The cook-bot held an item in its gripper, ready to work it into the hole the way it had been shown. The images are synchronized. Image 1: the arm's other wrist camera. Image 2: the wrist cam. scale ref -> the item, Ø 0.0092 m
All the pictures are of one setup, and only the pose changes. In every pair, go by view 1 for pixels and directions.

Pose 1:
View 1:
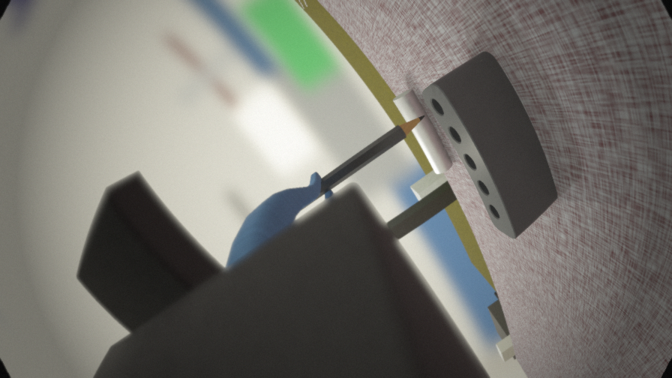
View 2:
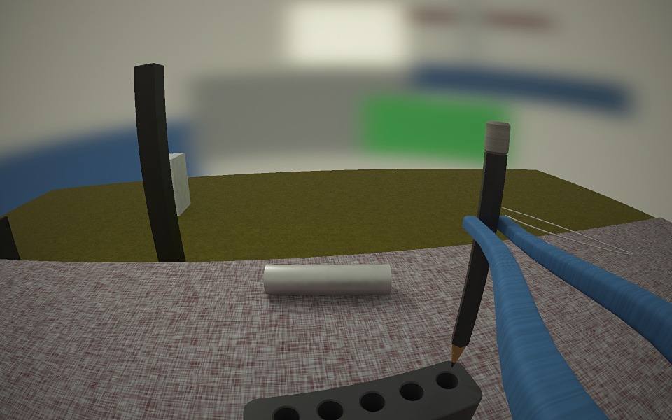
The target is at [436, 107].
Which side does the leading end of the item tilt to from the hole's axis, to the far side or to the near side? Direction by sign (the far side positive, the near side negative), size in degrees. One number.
0
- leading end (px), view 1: [424, 115]

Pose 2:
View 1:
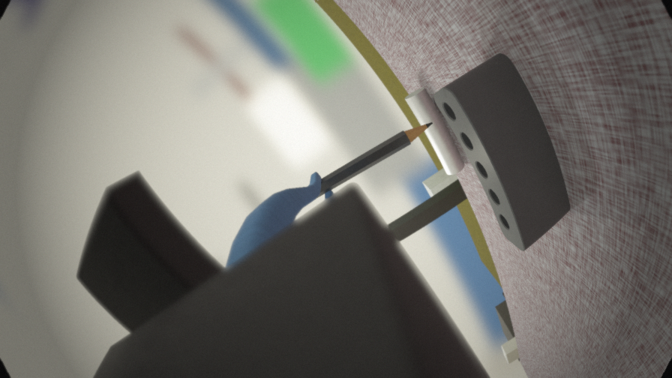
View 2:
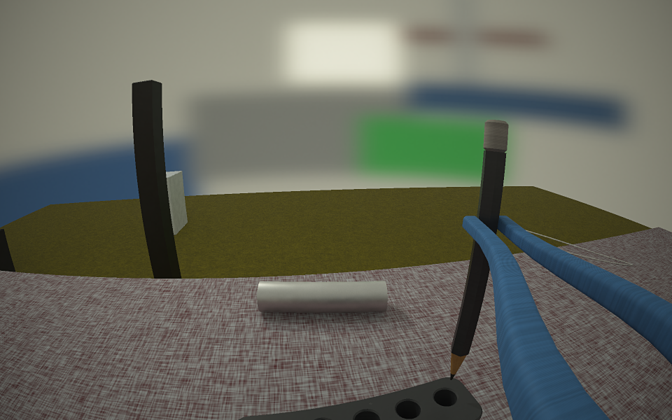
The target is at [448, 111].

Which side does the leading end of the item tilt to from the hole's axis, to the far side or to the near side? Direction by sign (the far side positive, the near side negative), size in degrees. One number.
-2
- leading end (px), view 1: [432, 122]

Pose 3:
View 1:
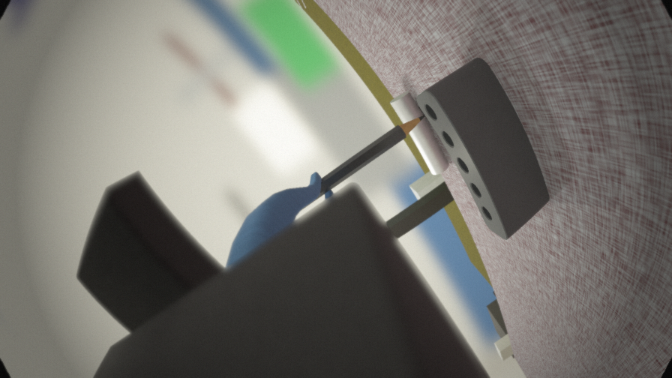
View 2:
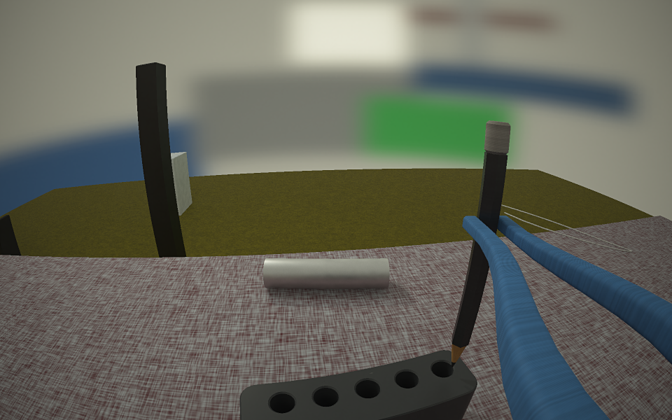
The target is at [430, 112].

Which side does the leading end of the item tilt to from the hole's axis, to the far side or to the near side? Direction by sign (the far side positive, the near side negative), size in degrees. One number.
0
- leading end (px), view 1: [424, 115]

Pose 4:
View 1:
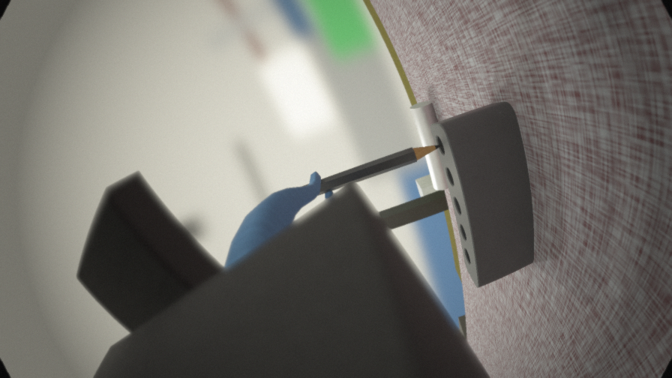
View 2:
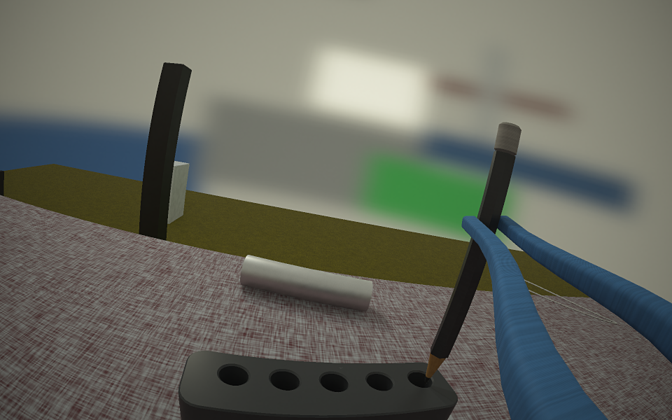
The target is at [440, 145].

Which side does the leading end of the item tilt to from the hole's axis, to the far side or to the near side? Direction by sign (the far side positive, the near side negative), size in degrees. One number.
0
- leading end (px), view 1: [441, 145]

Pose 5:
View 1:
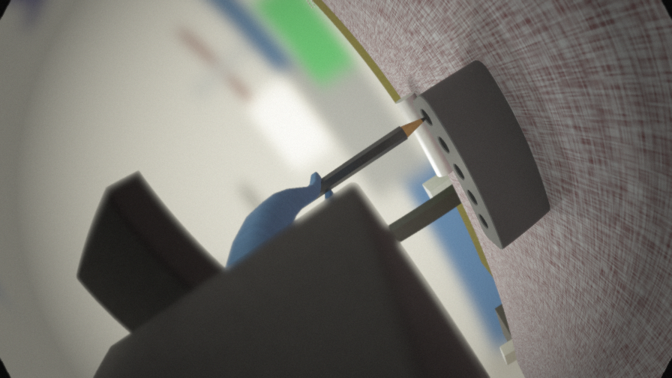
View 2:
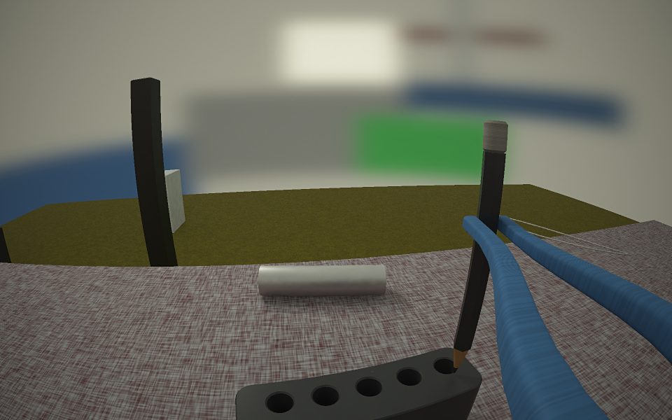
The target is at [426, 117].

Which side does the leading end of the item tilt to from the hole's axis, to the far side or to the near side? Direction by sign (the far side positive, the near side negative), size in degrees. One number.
0
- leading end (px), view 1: [427, 116]
